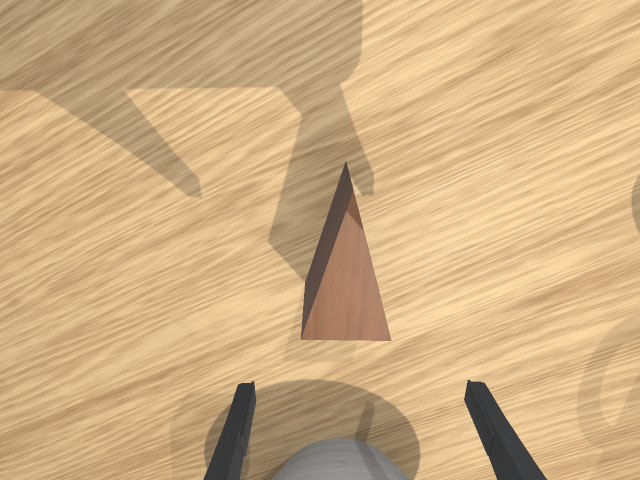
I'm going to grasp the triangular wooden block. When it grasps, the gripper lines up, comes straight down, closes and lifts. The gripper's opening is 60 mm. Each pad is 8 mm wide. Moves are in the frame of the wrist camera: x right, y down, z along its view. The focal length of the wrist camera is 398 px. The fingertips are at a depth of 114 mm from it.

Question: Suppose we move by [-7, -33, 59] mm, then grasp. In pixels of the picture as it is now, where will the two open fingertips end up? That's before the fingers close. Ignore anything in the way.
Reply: [260, 264] and [399, 263]

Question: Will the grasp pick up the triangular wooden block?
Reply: Yes

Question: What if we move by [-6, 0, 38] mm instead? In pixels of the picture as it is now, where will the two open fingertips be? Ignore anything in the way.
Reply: [256, 353] and [414, 352]
